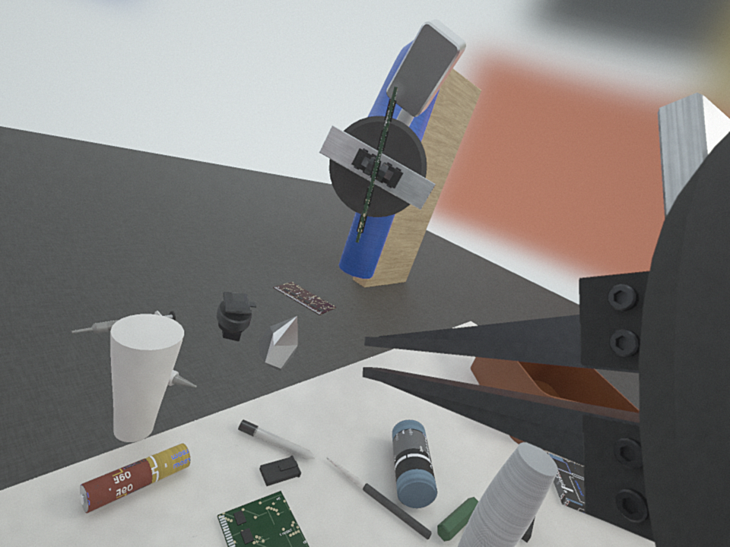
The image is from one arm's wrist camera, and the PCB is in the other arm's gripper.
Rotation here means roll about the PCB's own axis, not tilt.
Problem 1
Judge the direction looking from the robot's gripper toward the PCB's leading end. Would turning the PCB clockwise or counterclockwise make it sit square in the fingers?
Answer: counterclockwise
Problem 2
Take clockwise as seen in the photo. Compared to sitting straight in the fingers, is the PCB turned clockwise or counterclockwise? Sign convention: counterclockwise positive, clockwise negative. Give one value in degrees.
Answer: 14
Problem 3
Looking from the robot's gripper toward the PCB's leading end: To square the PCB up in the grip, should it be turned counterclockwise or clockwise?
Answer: counterclockwise
